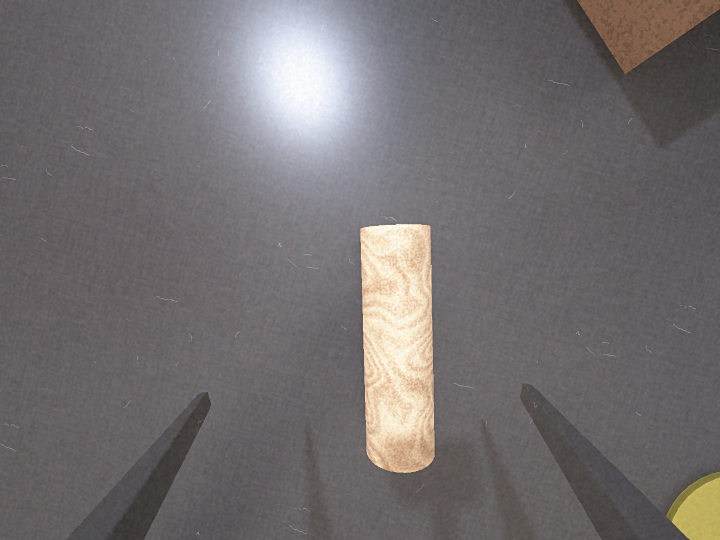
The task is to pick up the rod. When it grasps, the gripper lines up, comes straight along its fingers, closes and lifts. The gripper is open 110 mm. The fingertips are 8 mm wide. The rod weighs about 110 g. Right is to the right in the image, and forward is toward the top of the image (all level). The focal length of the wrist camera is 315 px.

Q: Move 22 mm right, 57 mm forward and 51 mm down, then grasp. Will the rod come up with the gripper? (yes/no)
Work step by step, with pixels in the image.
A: Open fingertips: [298, 243] and [516, 237]
Their height above the table: 48 mm
Way in: clear.
Between the pads: nothing. They close 6 mm short of it.
Answer: no
